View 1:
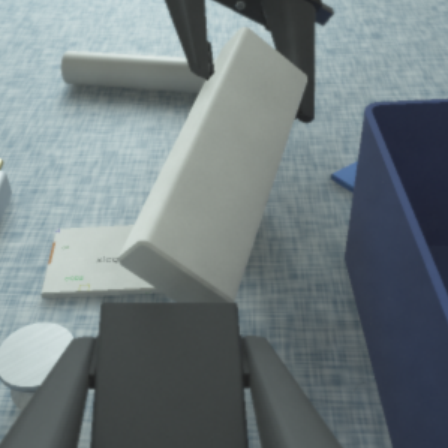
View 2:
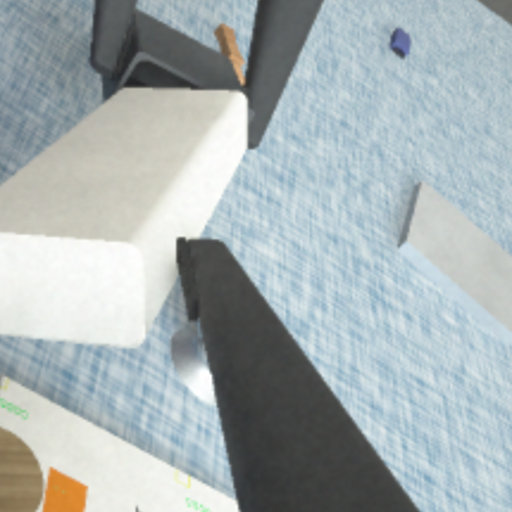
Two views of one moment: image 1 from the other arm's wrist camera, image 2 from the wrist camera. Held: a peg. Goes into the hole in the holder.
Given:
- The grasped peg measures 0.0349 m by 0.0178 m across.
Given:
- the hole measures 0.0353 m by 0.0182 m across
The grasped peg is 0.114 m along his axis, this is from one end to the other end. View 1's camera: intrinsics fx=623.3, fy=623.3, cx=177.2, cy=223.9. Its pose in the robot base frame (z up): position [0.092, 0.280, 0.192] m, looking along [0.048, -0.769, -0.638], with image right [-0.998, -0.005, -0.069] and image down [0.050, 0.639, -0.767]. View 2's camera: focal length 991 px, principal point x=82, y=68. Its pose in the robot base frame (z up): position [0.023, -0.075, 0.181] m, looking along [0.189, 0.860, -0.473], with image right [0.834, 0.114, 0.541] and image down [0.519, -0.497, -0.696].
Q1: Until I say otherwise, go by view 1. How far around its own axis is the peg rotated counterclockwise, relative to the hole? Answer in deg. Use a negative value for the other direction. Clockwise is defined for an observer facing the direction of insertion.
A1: 32
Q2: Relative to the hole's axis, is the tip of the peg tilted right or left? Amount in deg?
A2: 19 degrees left
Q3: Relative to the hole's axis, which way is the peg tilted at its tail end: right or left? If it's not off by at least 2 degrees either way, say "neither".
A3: Right
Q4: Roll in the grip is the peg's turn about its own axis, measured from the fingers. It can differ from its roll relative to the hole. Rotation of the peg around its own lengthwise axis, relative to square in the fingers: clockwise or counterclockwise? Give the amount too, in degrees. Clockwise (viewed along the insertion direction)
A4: 2 degrees counterclockwise
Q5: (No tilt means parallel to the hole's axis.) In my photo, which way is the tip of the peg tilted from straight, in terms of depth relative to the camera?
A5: Toward the camera
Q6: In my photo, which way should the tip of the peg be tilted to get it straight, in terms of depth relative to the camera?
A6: Away from the camera
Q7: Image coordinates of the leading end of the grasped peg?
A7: x=174, y=283
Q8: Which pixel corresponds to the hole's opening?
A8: x=169, y=321
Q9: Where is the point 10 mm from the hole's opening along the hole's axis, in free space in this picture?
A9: x=169, y=291
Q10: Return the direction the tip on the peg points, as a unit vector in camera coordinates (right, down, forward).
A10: [-0.32, 0.73, -0.61]
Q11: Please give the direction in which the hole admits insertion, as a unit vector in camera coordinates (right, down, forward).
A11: [0.01, 0.79, -0.61]
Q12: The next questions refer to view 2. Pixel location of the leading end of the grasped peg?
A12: x=181, y=120
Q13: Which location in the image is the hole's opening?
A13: x=179, y=111
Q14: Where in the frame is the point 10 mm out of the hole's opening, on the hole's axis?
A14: x=183, y=125
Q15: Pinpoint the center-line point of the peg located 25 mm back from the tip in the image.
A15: x=160, y=145
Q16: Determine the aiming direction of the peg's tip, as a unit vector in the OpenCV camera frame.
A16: [0.30, -0.19, 0.94]
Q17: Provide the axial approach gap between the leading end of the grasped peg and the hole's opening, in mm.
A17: 11.7
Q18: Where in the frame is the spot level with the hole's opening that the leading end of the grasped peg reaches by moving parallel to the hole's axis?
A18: x=177, y=104
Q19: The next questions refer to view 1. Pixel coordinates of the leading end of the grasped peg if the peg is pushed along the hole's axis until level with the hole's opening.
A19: x=174, y=318
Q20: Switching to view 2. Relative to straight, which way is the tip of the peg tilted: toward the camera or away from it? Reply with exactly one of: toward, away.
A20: away
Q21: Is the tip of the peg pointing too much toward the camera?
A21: No
